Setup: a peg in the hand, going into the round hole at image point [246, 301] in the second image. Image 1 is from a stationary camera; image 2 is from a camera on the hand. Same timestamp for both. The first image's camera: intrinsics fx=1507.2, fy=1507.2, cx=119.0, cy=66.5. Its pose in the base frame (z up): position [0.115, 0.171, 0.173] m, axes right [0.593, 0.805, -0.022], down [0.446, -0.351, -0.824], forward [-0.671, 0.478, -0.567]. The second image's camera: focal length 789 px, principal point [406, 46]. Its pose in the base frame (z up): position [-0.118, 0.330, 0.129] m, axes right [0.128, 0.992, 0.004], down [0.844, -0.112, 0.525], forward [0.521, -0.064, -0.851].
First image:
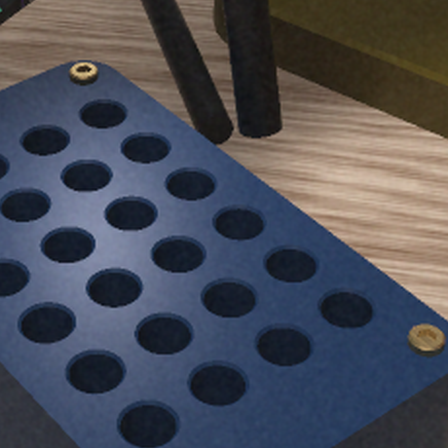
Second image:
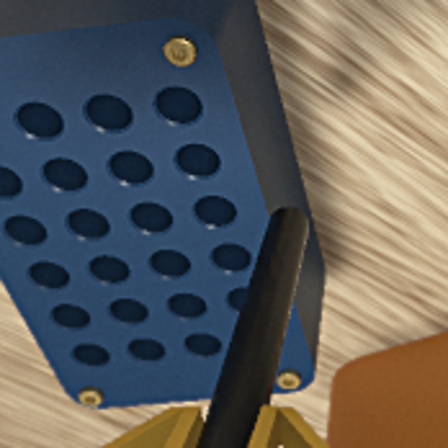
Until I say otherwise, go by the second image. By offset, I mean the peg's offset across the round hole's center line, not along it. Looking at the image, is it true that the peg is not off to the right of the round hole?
No

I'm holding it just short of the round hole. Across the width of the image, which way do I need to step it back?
To the left.

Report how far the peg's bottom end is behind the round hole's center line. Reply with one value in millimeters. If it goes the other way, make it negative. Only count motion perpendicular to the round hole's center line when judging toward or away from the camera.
-26.1

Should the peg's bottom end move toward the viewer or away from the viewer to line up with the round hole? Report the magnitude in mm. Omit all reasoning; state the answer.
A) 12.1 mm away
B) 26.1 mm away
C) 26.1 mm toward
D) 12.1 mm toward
B

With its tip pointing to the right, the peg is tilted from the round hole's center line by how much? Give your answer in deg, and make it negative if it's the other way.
3

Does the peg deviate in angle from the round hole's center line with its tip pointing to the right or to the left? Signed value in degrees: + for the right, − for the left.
3

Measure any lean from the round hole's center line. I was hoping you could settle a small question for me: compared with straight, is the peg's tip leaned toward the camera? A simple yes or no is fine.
No

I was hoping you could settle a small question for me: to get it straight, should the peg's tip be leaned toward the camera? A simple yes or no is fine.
Yes
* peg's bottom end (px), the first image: [260, 128]
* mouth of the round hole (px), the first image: [291, 263]
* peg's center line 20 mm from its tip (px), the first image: [246, 9]
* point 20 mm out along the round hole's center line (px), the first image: [297, 153]
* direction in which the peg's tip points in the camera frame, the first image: [0.14, 0.91, 0.38]
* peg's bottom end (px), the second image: [289, 224]
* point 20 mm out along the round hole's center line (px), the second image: [225, 397]
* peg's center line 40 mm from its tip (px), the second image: [241, 398]
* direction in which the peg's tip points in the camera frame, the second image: [0.00, -0.31, 0.95]
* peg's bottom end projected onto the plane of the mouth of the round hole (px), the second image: [292, 206]
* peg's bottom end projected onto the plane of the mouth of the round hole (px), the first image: [259, 150]
